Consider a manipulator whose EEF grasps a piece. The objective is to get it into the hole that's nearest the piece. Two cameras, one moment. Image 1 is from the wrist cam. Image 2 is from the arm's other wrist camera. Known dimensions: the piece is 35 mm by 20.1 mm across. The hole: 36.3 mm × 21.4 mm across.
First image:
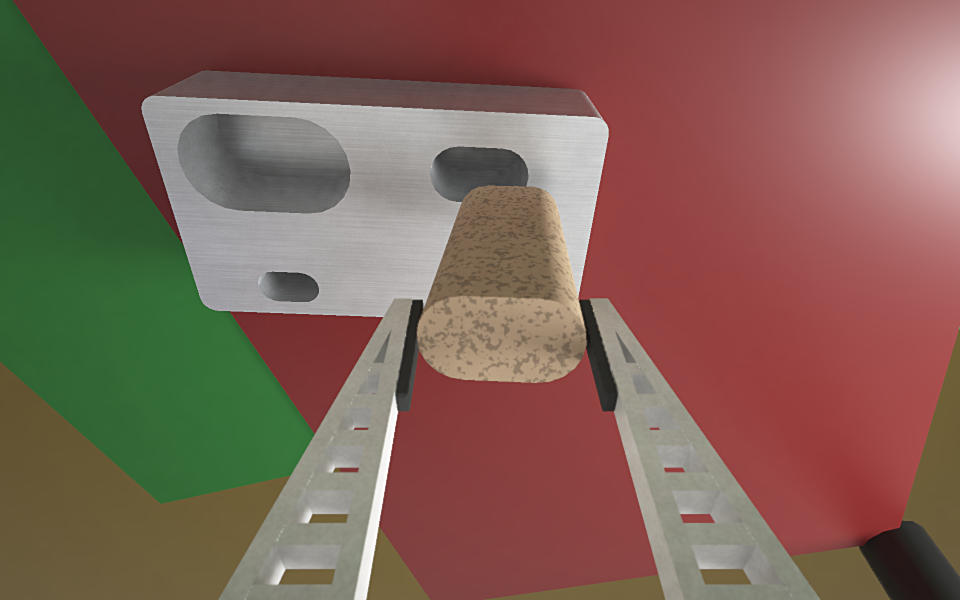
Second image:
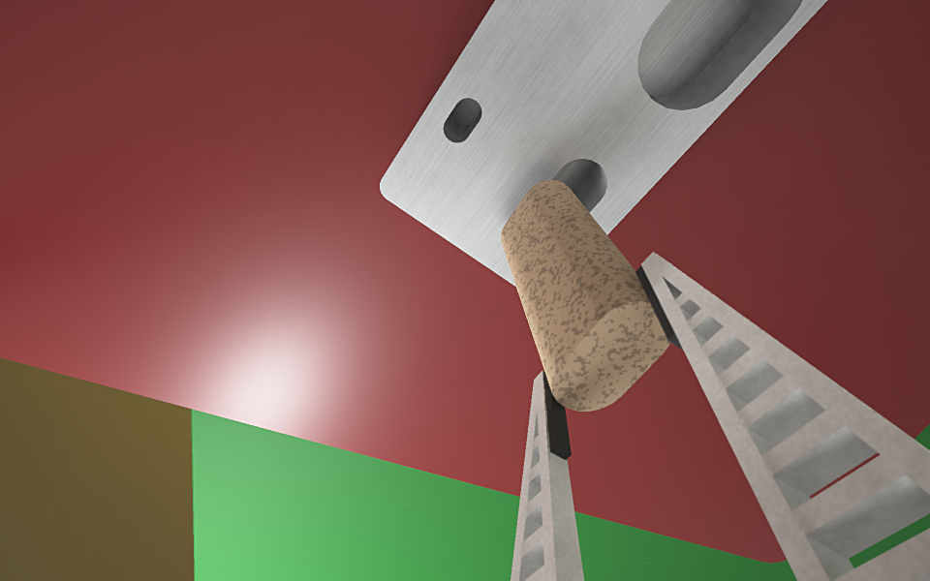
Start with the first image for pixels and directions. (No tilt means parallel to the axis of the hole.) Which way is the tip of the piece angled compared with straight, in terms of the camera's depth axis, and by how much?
Away from the camera, 9°

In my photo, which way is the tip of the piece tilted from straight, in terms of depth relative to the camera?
Away from the camera

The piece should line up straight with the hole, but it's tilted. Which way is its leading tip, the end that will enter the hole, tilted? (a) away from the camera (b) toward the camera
a

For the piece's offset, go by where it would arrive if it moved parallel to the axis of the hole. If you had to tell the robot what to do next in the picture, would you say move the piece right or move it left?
I'd say move it left.

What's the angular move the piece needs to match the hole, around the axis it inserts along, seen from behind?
3 degrees clockwise

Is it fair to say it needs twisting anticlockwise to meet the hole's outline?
No

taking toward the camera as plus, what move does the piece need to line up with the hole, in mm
+9 mm

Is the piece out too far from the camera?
Yes

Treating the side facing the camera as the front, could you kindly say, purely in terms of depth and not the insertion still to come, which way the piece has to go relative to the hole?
Toward the front

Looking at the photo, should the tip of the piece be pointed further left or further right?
It should be pointed further left.

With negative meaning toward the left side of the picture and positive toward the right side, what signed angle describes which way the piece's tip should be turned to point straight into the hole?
-3°
